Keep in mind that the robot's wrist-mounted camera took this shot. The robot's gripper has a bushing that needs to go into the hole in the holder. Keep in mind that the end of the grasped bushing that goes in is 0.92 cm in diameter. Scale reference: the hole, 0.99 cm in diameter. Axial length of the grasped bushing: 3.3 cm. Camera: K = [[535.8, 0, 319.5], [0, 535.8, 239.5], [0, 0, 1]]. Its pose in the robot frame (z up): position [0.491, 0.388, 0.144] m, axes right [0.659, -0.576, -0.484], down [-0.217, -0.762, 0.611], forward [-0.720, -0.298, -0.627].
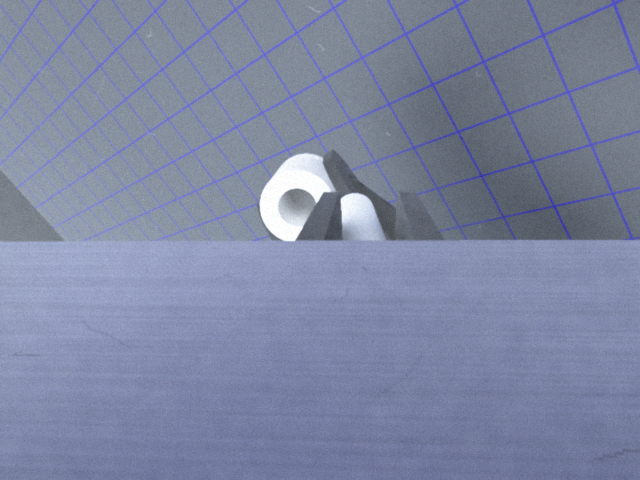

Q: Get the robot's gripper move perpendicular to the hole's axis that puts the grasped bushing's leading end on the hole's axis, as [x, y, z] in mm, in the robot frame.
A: [-10.1, 7.8, 5.9]
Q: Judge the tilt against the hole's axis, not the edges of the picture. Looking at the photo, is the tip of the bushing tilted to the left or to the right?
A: To the left.
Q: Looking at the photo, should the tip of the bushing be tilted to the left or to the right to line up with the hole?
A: To the right.
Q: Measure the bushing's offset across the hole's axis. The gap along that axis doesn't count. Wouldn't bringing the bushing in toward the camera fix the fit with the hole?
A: No
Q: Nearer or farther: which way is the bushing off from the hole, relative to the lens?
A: Nearer
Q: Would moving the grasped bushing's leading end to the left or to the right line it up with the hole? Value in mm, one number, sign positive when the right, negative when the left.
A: -13.5
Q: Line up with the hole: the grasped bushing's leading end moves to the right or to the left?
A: Left
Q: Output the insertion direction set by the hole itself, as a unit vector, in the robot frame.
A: [-0.55, -0.08, -0.83]
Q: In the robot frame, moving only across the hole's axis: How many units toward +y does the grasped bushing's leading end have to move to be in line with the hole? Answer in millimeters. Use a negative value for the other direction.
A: 7.8
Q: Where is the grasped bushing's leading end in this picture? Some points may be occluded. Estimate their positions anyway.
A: [354, 211]
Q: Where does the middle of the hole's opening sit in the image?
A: [297, 207]
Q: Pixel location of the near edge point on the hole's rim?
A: [302, 188]
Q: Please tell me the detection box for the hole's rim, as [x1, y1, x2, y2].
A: [277, 188, 317, 226]
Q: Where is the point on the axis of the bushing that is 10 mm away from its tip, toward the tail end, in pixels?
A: [359, 227]
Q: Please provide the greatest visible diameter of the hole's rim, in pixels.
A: 40 px
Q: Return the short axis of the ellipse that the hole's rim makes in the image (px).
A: 38 px
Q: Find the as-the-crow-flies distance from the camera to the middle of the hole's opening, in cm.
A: 13.2 cm
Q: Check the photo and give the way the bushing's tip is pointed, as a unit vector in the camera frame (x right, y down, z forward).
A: [-0.04, -0.40, 0.92]
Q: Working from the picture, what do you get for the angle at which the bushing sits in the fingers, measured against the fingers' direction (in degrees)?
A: 9°
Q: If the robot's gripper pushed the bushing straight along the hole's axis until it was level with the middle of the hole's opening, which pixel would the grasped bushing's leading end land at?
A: [354, 207]
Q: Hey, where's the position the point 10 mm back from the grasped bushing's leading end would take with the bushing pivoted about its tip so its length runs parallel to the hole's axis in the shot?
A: [353, 224]
